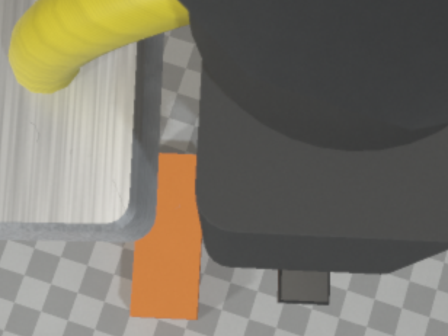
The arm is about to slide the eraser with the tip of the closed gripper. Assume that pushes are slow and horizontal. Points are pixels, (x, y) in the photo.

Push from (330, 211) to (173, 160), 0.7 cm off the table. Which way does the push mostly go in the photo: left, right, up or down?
left

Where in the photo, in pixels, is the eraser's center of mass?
(169, 236)

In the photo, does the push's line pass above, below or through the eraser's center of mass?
Above it

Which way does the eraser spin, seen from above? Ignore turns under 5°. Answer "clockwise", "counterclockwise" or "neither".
counterclockwise
